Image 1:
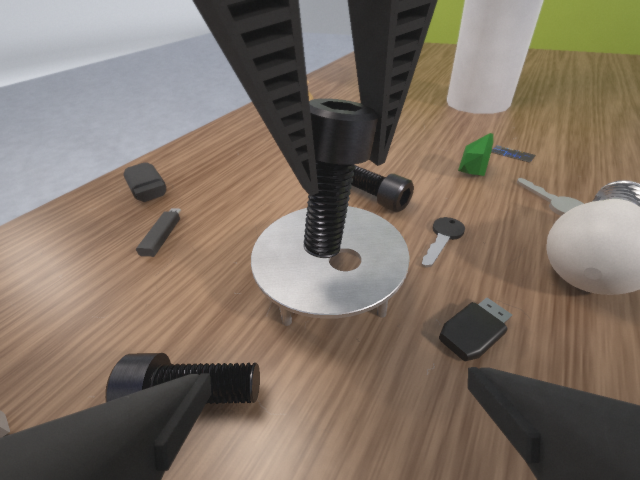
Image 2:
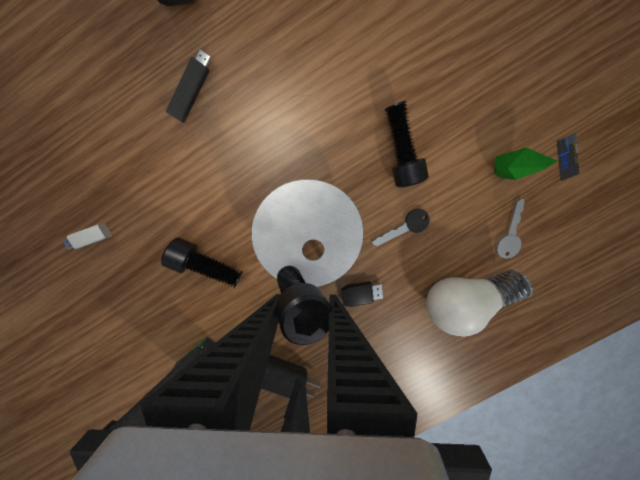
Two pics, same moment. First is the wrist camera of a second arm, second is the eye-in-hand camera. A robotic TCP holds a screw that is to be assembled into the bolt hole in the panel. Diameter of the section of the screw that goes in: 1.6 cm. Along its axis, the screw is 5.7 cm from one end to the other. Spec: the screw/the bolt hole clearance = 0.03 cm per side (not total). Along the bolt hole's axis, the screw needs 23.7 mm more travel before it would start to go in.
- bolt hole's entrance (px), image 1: x=345, y=259
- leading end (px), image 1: x=321, y=247
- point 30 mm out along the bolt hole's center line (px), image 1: x=345, y=210
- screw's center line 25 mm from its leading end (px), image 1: x=329, y=193
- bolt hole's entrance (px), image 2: x=313, y=250
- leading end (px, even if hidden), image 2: x=288, y=276
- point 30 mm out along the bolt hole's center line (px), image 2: x=315, y=265
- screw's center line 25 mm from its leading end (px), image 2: x=295, y=292
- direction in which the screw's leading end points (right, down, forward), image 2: [-0.27, -0.22, 0.94]
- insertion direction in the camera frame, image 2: [-0.07, -0.27, 0.96]
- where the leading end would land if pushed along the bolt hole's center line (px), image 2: x=290, y=263
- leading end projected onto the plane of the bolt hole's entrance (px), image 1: x=323, y=285
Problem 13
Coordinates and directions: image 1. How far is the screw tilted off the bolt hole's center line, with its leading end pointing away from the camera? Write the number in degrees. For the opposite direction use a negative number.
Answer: -8
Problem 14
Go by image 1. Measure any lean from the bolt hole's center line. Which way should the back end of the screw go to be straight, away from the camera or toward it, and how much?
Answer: Toward the camera, 8 degrees.
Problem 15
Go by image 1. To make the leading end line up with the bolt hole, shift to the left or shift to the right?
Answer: right
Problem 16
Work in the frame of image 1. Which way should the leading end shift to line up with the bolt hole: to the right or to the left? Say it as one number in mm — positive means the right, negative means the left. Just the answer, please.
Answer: 10.5
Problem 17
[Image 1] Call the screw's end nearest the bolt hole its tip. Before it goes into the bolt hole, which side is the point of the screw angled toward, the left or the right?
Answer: It's angled toward the left.
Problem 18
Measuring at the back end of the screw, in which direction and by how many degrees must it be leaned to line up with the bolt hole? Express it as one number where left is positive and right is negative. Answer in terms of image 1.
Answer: +9°
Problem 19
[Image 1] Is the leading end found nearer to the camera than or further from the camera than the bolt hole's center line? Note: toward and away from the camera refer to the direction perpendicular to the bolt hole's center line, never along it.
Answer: nearer
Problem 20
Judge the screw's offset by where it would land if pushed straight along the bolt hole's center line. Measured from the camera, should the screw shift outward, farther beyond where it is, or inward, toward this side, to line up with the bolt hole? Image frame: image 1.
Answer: Outward
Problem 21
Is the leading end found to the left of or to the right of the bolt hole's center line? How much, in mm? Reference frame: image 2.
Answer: 17.1 mm left
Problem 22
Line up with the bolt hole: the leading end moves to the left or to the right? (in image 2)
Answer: right
